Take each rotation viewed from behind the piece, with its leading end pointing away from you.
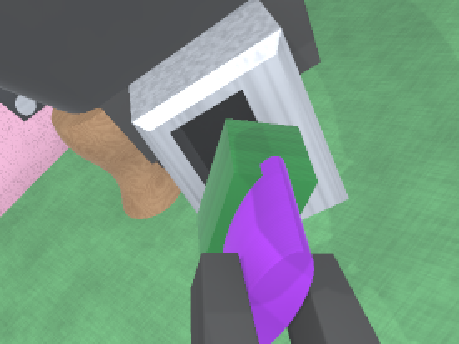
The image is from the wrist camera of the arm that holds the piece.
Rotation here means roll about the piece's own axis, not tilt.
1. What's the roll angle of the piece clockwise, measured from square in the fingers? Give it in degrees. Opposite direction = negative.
+3
